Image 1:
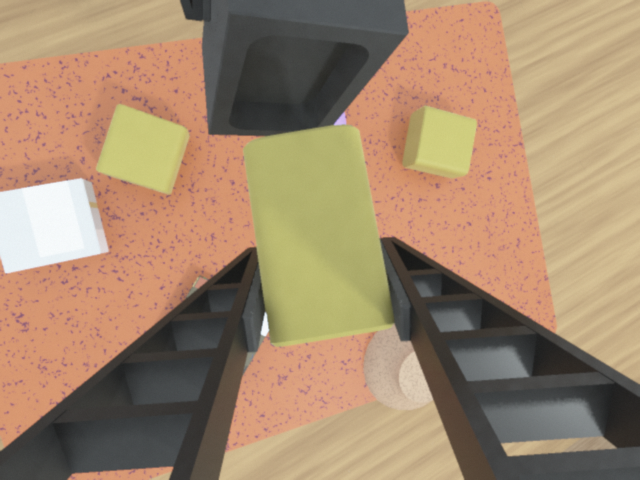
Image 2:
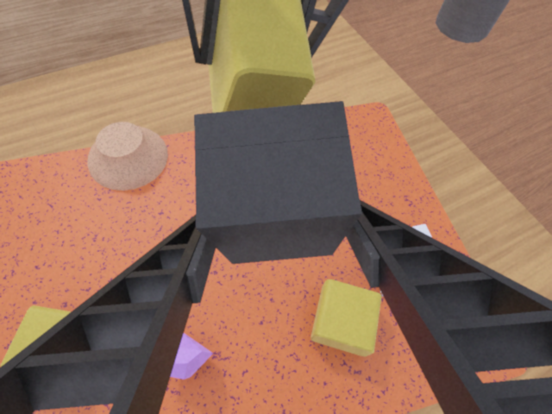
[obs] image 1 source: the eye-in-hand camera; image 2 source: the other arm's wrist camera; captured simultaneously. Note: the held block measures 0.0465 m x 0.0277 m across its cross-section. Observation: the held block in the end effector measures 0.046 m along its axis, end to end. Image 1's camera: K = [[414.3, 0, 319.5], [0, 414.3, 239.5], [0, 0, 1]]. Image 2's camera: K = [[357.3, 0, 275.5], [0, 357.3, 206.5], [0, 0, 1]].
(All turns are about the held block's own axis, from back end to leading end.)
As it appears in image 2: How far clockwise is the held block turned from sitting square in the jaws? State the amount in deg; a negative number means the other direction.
0.8
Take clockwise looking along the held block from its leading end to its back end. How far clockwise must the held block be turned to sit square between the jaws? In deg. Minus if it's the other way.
-0.8
